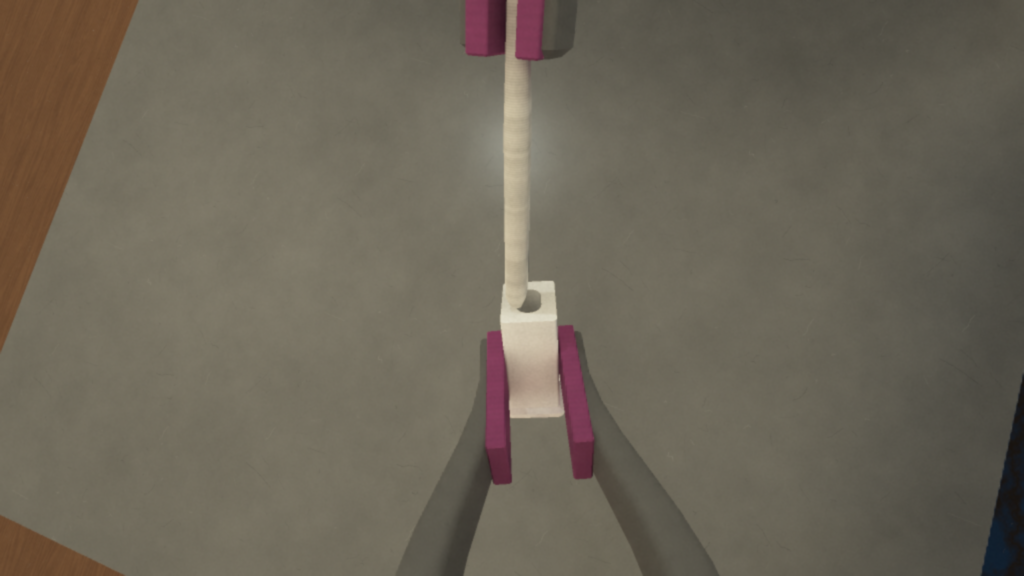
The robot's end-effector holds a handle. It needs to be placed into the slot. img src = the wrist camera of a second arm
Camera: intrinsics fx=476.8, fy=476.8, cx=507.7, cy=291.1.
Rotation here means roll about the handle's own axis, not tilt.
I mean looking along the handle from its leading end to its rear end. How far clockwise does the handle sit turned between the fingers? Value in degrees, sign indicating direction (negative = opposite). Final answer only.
14
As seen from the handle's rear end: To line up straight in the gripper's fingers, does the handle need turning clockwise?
Yes
